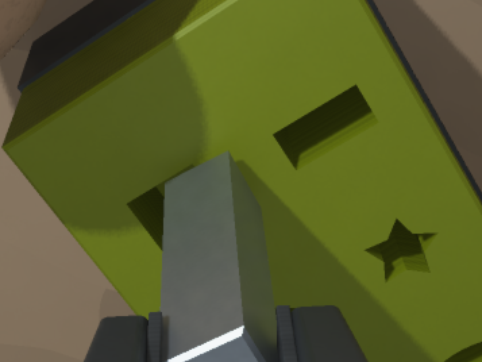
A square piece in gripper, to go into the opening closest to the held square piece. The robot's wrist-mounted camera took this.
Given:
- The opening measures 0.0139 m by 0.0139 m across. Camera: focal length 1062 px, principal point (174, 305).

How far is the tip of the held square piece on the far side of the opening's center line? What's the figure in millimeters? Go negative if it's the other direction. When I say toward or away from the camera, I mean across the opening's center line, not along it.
-5
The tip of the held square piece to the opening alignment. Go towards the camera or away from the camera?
away
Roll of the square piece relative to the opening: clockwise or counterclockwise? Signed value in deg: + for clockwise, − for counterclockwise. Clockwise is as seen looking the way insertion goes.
5
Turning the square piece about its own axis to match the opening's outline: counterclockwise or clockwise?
counterclockwise
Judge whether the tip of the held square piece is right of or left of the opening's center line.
right
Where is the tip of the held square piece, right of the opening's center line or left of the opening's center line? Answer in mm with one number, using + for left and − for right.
-6
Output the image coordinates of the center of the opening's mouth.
(181, 214)
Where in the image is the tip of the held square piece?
(213, 193)
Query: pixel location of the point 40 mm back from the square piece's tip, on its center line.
(219, 316)
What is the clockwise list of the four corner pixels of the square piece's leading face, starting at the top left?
(170, 182), (226, 153), (255, 204), (200, 231)
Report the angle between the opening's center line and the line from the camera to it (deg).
27°
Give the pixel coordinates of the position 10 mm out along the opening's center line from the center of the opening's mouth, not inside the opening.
(180, 240)
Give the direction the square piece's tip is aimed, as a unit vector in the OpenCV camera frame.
[0.01, -0.52, 0.85]
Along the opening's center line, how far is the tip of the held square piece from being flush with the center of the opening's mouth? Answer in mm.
2 mm
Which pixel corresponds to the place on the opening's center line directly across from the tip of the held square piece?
(181, 218)
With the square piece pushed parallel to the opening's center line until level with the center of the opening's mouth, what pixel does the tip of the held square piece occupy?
(213, 188)
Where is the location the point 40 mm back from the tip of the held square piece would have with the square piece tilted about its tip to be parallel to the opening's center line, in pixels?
(219, 316)
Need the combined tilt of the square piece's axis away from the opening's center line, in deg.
0°
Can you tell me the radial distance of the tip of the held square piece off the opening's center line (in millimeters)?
7 mm
